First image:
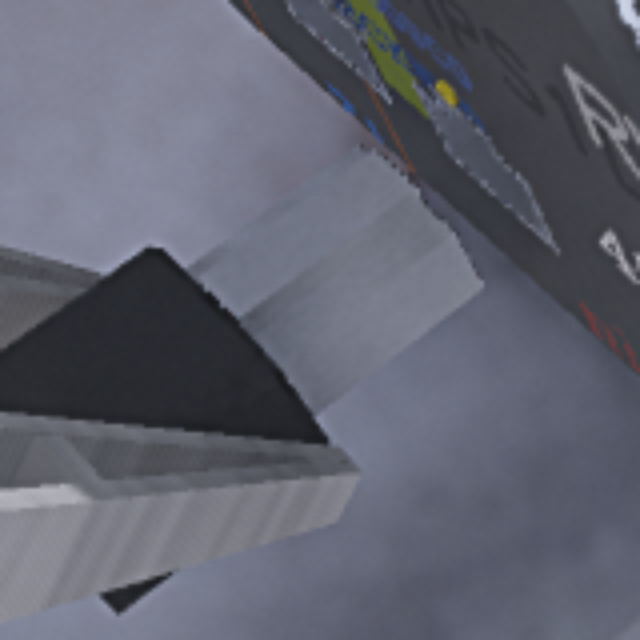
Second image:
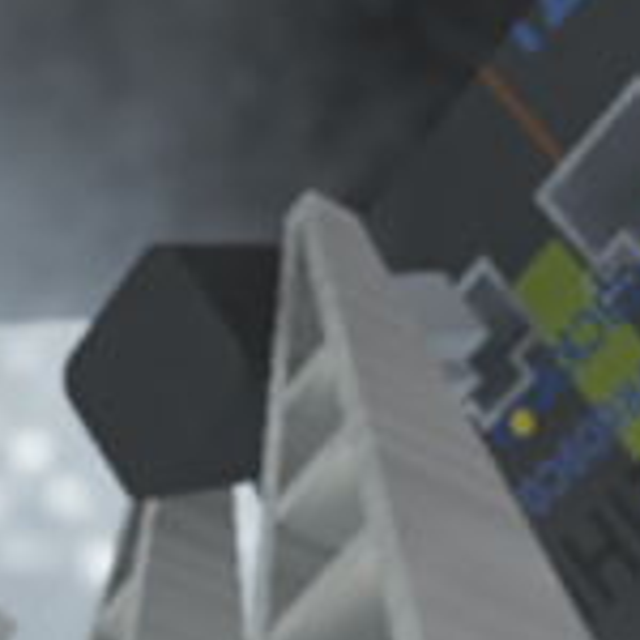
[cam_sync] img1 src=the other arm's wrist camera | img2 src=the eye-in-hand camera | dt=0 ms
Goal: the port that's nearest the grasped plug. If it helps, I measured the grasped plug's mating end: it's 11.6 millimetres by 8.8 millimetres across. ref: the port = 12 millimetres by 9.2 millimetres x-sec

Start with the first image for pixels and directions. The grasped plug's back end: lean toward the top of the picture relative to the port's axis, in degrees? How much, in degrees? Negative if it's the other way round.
0
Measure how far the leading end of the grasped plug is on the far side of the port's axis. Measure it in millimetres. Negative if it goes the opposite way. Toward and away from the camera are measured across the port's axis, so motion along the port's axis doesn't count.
0.0
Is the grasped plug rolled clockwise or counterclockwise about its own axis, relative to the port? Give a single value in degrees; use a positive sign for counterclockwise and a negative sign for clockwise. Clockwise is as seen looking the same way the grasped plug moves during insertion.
0
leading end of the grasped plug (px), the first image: (423, 214)
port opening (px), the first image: (486, 167)
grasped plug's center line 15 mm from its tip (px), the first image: (246, 345)
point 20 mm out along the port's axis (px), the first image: (252, 339)
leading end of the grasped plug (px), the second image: (427, 349)
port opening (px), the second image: (465, 346)
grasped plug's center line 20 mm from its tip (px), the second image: (268, 362)
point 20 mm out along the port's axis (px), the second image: (317, 360)
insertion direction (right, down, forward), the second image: [0.67, -0.01, 0.75]
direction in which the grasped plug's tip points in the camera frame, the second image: [0.67, -0.01, 0.74]
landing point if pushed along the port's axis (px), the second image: (465, 346)
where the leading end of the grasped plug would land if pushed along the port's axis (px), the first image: (487, 168)
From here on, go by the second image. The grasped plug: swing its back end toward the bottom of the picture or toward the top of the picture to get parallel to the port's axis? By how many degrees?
0°
